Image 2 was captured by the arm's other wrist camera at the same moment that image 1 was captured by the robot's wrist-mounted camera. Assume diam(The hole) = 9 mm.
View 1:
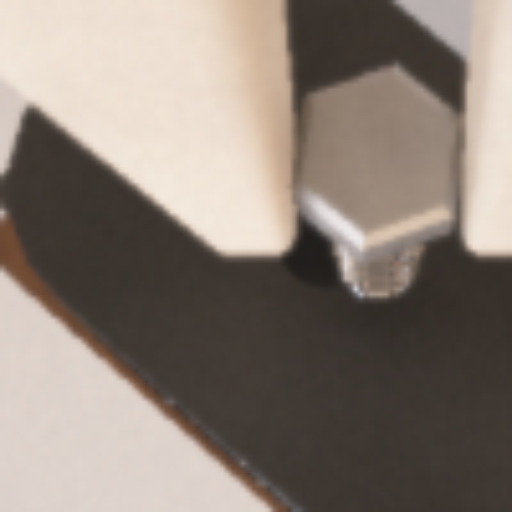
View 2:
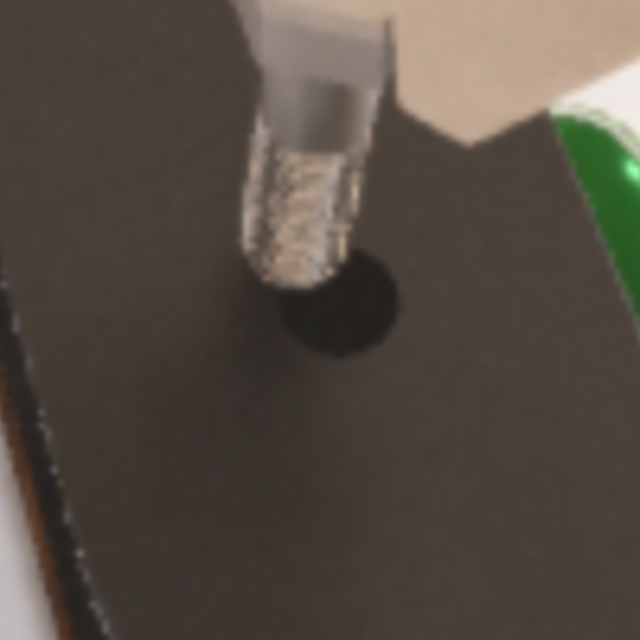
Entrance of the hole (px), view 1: (325, 242)
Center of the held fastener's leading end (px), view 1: (378, 257)
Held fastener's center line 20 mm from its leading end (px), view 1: (378, 213)
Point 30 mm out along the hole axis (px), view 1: (315, 168)
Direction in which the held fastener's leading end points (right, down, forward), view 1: [0.00, 0.24, 0.97]
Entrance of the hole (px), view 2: (338, 300)
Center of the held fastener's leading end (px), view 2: (293, 241)
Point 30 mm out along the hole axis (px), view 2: (382, 97)
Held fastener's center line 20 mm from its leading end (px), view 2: (316, 108)
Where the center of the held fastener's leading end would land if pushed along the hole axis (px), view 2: (292, 247)
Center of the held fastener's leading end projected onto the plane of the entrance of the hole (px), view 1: (378, 259)

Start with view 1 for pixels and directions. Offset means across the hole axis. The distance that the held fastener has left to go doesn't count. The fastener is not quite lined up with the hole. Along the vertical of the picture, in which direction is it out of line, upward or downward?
Downward

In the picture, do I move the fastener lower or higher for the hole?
Move it higher in the picture.

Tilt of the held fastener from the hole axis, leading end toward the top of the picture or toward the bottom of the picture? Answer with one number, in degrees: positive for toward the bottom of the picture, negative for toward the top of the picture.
0

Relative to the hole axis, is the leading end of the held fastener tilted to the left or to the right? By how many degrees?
0 deg

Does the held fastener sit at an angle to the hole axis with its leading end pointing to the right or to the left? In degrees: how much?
0 deg
